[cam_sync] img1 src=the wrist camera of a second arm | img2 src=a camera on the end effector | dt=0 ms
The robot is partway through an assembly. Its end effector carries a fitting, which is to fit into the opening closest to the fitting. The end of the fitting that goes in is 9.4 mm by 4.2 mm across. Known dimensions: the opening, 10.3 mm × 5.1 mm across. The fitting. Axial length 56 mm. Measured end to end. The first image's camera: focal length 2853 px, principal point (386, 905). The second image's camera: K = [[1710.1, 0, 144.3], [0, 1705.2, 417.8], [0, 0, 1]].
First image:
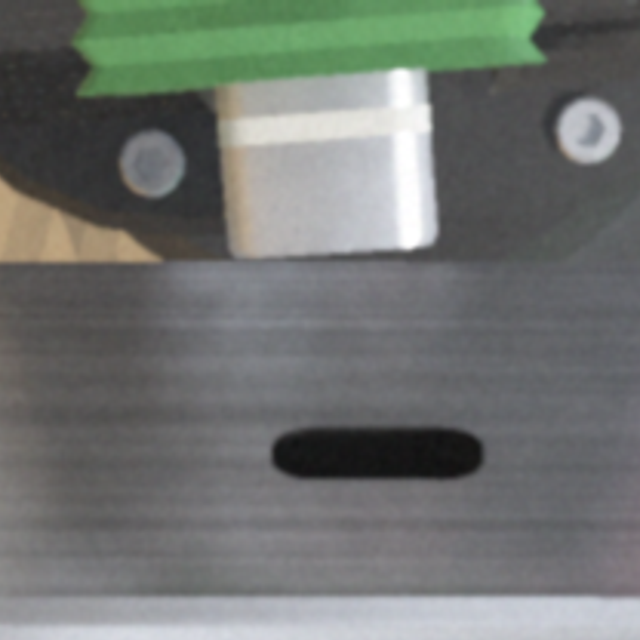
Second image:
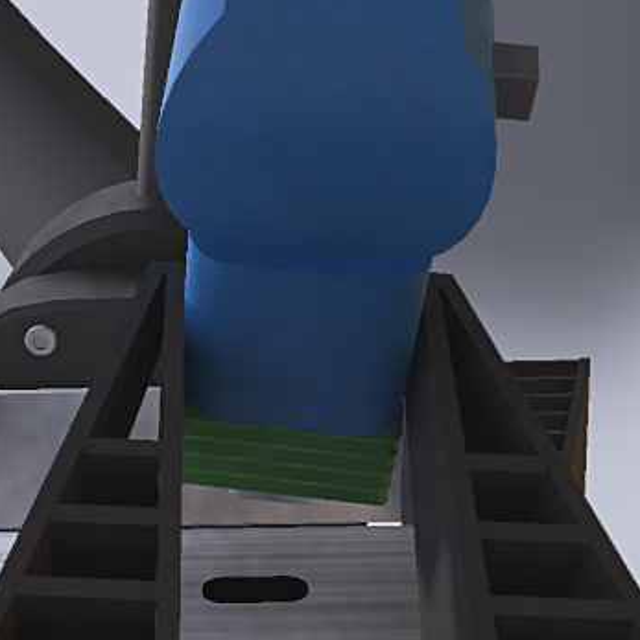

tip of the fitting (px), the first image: (333, 250)

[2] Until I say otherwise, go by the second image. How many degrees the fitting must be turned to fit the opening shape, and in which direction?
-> 5° counterclockwise

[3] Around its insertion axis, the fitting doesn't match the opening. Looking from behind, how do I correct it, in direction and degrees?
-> Counter-clockwise by 5°
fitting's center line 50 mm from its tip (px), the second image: (335, 51)
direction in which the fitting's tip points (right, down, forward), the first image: [0.07, 0.96, 0.27]
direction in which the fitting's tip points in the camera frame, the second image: [-0.03, 0.66, 0.75]
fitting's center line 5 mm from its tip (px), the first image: (325, 137)
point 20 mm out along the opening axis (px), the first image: (378, 53)
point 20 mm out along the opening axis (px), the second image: (253, 401)

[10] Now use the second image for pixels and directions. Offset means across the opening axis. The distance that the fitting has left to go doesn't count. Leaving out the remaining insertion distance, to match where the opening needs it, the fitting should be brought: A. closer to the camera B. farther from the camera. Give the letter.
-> A
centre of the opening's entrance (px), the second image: (255, 589)

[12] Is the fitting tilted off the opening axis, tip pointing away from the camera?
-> yes

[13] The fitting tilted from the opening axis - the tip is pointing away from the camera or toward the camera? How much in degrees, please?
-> away, 24°
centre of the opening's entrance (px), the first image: (377, 453)
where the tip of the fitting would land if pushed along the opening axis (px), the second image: (275, 585)

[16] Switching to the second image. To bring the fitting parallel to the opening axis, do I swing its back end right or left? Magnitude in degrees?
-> left, 5°

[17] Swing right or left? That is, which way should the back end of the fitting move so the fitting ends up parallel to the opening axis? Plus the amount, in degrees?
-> left, 5°
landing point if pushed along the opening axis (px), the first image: (335, 459)

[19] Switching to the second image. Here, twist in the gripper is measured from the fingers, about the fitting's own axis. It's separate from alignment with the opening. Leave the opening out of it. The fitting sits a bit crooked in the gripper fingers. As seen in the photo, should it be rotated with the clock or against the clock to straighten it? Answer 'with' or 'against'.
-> against

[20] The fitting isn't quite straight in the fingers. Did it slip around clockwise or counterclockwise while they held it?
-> It slipped around clockwise, 5 degrees.
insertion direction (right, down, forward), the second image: [0.04, 0.91, 0.41]
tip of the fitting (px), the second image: (275, 485)
